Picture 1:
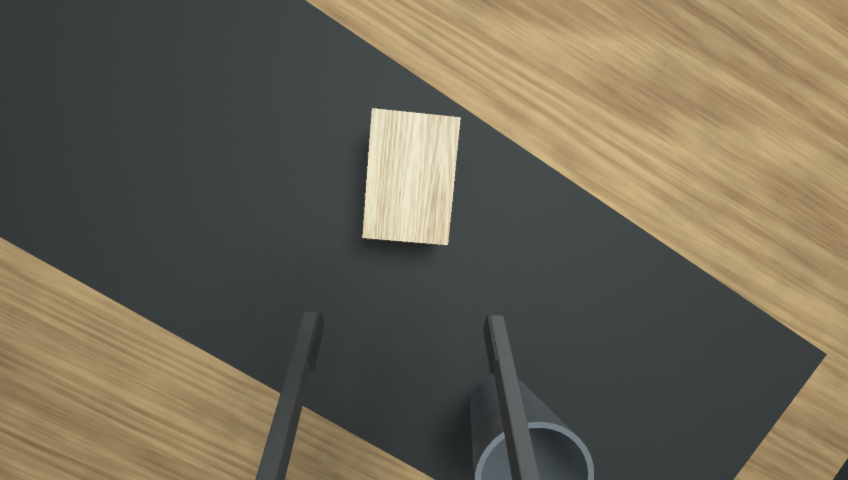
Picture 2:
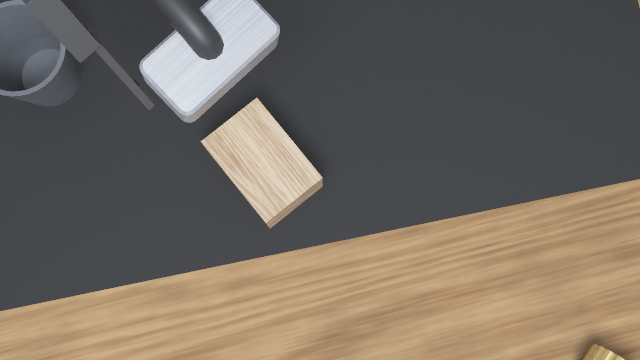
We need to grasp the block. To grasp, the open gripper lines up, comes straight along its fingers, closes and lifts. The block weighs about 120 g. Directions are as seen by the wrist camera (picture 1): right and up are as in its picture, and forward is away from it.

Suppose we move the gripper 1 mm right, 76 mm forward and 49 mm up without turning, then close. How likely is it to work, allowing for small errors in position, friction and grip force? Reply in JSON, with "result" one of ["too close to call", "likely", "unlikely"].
{"result": "too close to call"}
